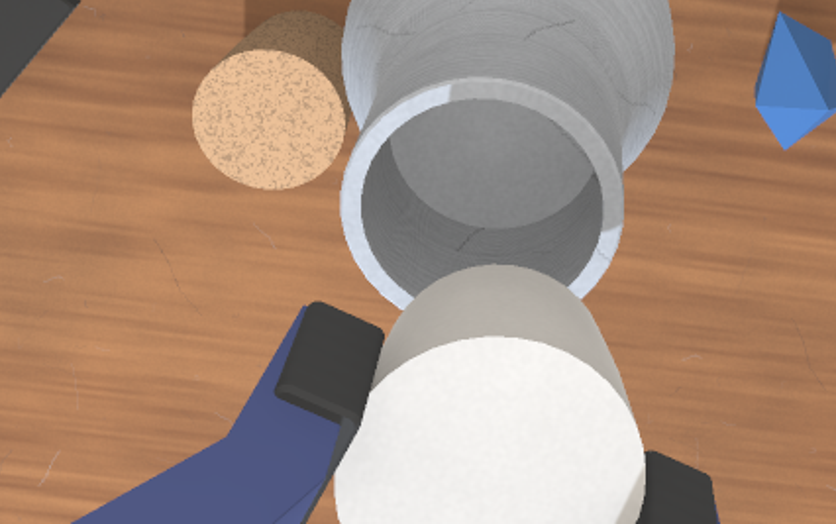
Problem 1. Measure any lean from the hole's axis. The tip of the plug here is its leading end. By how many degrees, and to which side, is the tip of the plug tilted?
2° to the left
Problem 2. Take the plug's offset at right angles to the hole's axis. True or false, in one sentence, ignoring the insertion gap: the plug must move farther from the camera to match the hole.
False, it must not move farther from the camera.
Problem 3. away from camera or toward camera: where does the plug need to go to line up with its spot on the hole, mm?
toward camera, 14 mm
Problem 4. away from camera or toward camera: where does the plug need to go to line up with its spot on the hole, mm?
toward camera, 14 mm
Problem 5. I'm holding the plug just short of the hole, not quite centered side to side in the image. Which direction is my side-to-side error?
Rightward.
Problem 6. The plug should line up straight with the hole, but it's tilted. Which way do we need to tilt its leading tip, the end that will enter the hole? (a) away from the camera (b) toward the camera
b
